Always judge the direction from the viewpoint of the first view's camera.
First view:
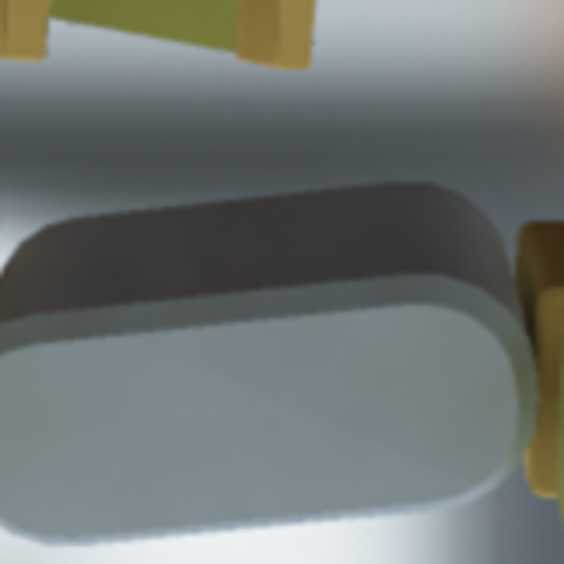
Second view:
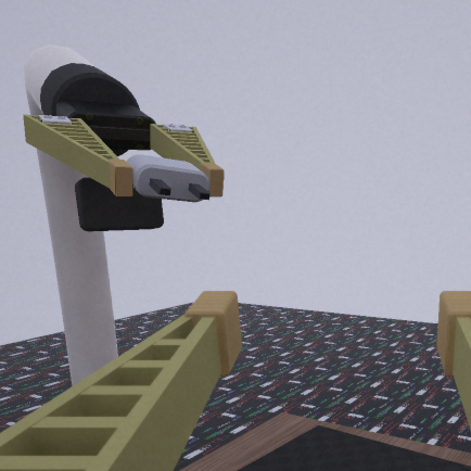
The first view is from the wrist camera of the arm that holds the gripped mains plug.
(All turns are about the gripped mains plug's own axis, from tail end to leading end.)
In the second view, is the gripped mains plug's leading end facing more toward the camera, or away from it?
toward
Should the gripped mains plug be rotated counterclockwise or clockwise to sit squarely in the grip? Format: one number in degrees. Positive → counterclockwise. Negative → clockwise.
-6.8
